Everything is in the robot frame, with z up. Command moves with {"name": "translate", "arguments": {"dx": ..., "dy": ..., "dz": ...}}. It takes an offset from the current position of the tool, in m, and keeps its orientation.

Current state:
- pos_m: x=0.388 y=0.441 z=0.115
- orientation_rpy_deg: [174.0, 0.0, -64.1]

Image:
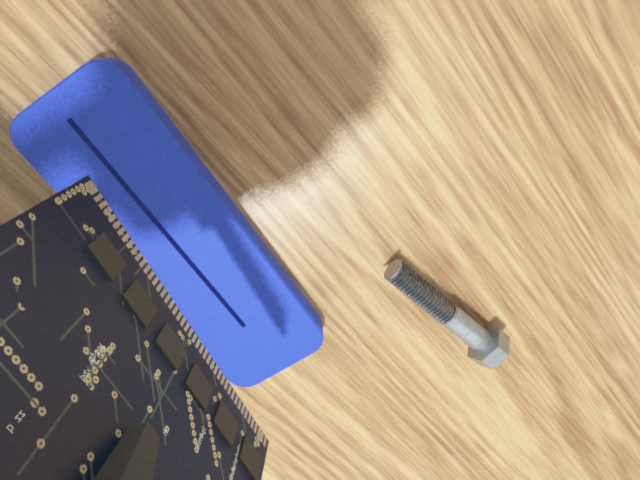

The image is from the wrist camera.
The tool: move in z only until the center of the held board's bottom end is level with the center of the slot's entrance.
{"name": "translate", "arguments": {"dx": 0.000, "dy": 0.000, "dz": -0.045}}
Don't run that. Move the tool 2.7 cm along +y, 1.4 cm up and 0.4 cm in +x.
{"name": "translate", "arguments": {"dx": 0.004, "dy": 0.027, "dz": 0.014}}
